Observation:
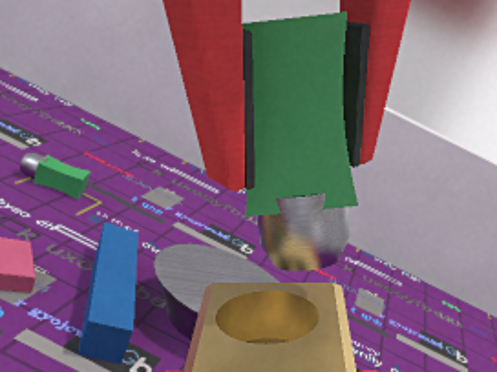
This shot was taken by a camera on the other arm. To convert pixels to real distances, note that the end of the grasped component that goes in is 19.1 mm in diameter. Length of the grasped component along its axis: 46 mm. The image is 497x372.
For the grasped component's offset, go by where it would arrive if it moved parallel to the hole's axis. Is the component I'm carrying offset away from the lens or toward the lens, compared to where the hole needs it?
It's offset away from the lens.

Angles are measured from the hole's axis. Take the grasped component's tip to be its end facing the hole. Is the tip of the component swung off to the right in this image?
Yes.

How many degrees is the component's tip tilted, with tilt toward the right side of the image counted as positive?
5.7°

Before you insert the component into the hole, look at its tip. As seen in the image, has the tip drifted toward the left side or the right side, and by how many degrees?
The right side, 5.7 degrees

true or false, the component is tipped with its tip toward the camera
true

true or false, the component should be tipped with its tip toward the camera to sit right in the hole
false

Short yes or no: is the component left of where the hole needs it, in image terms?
No

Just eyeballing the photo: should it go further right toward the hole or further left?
It should go further left.
